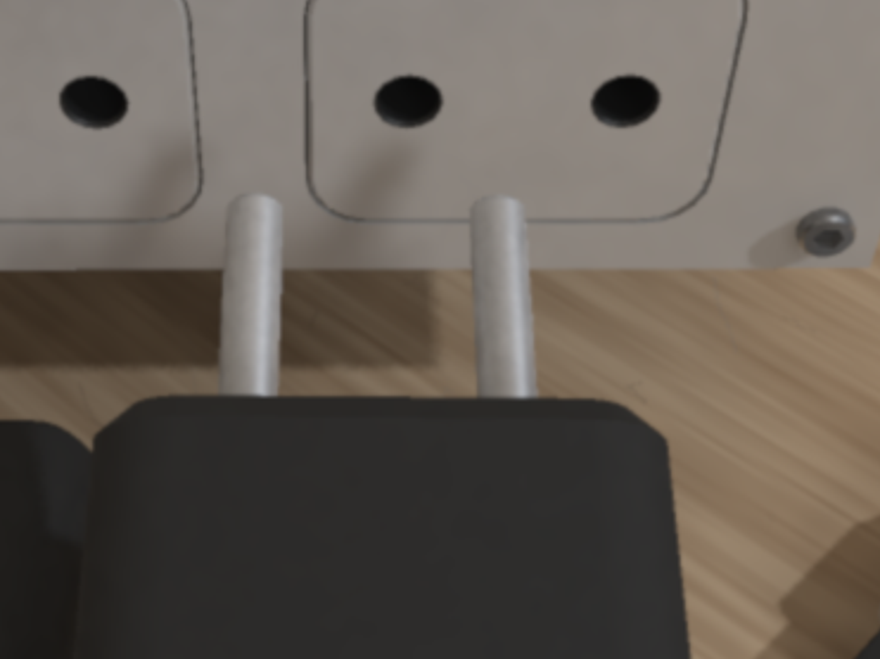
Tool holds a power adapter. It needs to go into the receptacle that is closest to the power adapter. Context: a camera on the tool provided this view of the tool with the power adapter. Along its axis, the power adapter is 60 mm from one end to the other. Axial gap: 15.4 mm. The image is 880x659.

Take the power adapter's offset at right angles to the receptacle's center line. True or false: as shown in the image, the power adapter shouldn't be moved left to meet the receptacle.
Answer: True
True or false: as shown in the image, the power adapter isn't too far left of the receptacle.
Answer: False
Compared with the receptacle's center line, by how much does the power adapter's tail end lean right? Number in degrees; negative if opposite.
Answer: -3
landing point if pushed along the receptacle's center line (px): (371, 80)
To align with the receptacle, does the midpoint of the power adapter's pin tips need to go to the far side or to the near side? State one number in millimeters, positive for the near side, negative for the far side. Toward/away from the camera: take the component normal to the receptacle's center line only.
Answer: -4.0
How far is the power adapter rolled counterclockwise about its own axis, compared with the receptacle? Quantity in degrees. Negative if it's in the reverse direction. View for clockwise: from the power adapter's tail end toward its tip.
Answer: 0
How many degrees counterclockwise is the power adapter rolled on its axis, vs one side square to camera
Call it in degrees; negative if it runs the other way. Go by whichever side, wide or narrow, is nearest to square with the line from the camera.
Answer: -2
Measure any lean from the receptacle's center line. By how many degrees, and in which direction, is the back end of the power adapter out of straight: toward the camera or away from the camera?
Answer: 20°, away from the camera
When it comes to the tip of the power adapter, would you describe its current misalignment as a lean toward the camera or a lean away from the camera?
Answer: Toward
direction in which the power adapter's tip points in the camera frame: [0.01, -0.86, 0.51]
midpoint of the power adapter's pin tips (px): (375, 203)
